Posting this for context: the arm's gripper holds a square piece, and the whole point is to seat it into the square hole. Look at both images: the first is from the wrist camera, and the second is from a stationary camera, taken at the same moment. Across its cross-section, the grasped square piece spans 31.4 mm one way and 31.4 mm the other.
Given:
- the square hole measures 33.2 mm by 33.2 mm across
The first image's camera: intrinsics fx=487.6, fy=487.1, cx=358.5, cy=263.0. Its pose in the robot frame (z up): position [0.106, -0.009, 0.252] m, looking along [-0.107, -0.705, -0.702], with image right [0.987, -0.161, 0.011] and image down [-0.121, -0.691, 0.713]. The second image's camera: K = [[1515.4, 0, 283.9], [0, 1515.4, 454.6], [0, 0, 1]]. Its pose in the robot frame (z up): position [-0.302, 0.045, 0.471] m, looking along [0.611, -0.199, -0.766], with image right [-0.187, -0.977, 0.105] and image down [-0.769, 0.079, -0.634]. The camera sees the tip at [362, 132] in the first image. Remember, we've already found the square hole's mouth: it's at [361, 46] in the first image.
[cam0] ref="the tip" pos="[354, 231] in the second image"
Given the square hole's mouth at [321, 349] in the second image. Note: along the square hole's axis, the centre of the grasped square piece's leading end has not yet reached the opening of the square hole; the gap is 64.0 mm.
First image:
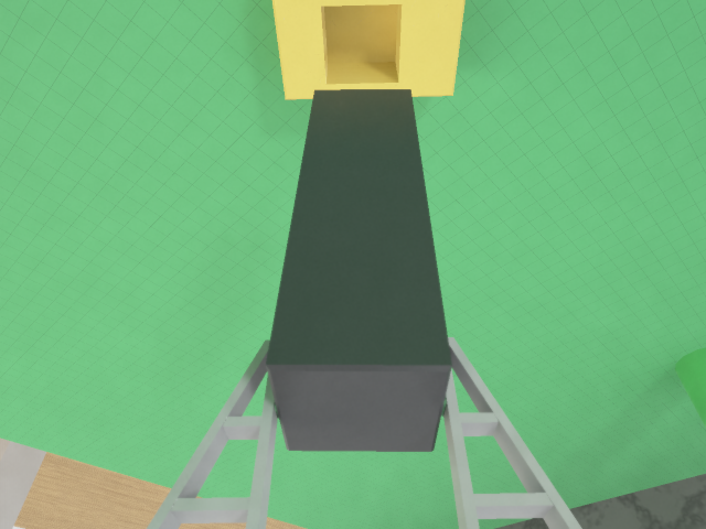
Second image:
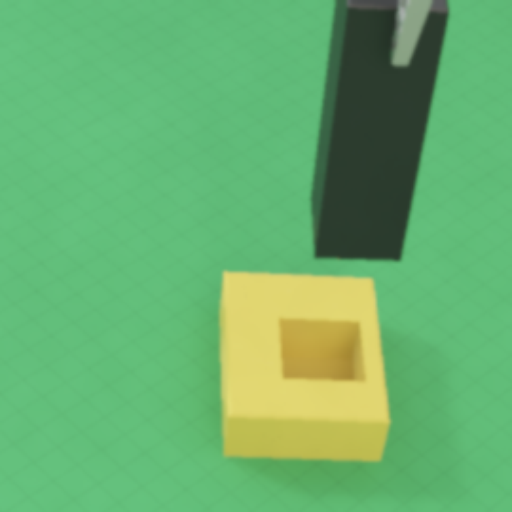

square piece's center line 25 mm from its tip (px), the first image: [362, 172]
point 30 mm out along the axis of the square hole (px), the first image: [363, 77]
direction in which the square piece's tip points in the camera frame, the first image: [0.01, -0.69, 0.72]
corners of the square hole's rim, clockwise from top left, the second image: [278, 317], [359, 321], [366, 381], [282, 378]
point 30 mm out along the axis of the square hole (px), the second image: [331, 295]
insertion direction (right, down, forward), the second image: [-0.10, 0.63, 0.77]
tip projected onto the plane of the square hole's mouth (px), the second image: [332, 351]
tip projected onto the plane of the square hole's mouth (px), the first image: [360, 56]
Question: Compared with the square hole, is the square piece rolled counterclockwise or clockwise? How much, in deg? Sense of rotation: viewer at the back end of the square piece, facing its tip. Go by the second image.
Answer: 1 degree clockwise
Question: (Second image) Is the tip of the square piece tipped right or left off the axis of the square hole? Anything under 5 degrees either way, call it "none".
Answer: none
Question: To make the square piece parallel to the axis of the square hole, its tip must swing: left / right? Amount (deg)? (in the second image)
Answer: 1 degree left
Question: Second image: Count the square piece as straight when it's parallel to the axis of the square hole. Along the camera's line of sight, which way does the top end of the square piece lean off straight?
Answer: Toward the camera
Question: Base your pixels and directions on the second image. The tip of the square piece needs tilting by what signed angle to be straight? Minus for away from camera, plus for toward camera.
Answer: +2°
